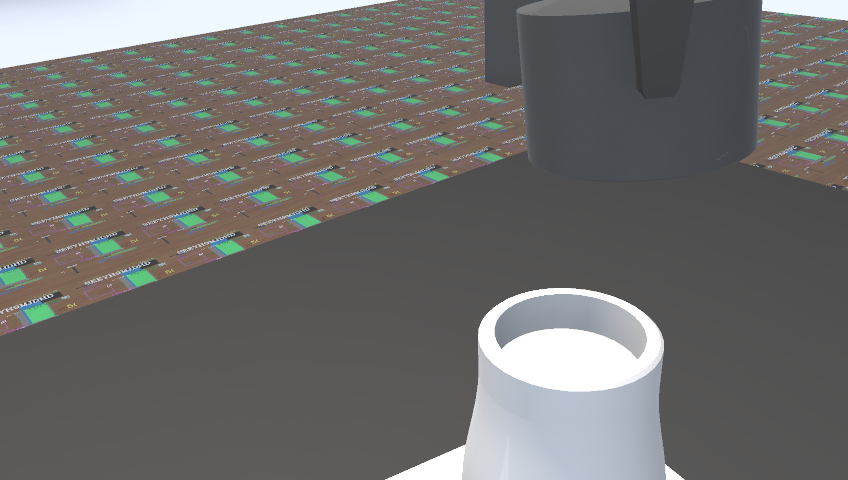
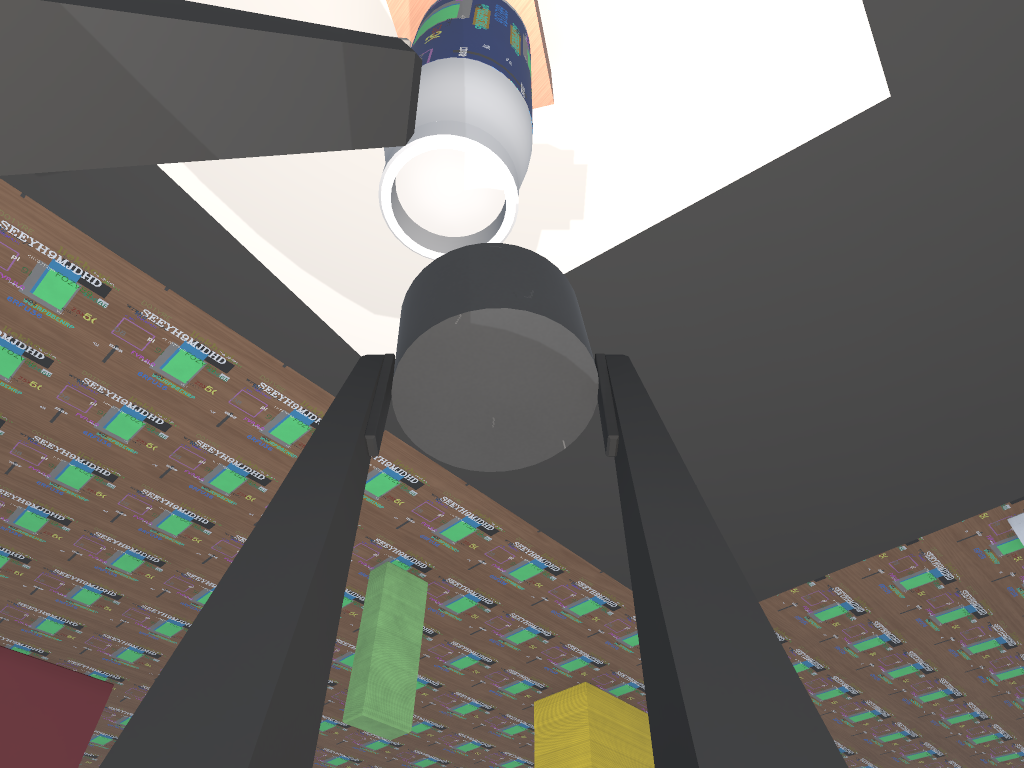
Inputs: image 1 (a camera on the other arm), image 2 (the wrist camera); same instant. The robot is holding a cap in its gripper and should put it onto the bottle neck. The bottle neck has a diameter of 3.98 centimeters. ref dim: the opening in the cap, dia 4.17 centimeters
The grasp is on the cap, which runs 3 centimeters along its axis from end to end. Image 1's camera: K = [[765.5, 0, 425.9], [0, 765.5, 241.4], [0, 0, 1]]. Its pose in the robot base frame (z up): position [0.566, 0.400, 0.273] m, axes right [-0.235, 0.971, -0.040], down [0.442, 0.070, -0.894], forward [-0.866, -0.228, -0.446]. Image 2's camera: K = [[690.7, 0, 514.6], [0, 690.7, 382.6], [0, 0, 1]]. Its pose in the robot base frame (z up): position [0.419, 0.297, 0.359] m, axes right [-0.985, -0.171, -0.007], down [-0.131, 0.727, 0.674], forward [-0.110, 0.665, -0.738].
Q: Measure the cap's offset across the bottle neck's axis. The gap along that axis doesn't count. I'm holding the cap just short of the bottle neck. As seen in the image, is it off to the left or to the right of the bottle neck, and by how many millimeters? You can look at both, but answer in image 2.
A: To the right, 15 mm

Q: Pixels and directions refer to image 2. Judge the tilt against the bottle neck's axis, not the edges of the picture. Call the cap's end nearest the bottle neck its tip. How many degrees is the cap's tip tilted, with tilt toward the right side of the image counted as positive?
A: -4°

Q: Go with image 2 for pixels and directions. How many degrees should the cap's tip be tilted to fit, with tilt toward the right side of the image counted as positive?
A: 4°

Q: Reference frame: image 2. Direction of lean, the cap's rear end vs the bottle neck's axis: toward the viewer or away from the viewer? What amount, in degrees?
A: toward, 6°

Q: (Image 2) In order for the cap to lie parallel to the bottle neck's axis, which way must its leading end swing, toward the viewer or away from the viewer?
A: toward

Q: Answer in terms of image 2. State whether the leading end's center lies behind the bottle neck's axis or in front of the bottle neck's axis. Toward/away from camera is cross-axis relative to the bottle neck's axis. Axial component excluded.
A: behind

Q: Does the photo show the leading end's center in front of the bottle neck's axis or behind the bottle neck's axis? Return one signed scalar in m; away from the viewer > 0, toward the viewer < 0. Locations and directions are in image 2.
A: 0.012
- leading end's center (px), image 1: (637, 147)
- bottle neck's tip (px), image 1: (569, 331)
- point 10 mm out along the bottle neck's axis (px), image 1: (571, 292)
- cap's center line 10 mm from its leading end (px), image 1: (636, 100)
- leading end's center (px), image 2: (490, 324)
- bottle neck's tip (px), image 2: (448, 204)
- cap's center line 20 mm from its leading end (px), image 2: (494, 370)
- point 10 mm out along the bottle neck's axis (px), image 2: (445, 221)
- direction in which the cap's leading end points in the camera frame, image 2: [-0.07, -0.60, 0.80]
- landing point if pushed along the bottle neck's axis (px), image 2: (494, 247)
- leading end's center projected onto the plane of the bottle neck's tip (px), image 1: (624, 301)
